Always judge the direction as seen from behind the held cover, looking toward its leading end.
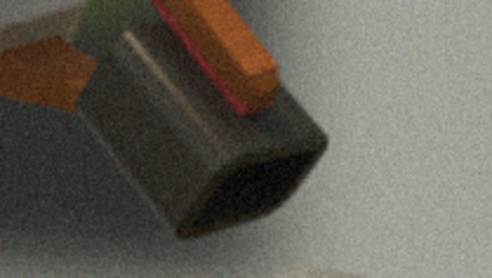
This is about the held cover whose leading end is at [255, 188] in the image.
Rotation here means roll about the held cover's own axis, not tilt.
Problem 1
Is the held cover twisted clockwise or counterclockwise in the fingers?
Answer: counterclockwise
